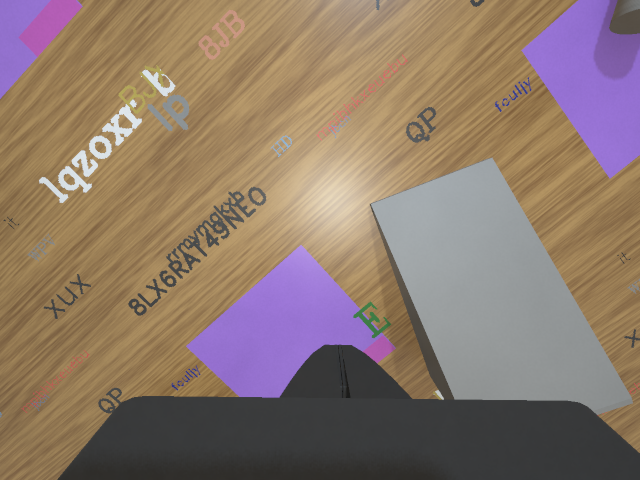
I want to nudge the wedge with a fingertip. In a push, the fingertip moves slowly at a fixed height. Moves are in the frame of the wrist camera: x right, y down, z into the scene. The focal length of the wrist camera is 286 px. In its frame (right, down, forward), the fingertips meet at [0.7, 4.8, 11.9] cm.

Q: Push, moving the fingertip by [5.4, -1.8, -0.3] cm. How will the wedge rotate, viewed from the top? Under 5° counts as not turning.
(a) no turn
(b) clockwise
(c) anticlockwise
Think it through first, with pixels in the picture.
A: The push goes from [337, 355] to [470, 313].
In the picture, it goes mostly right.
The center of mass is at [482, 312]. Projected to the push's height, it's at [477, 308].
The push's line passes through the center of mass.
Pushing right, through the center of mass, slides it with almost no turn.
Answer: a
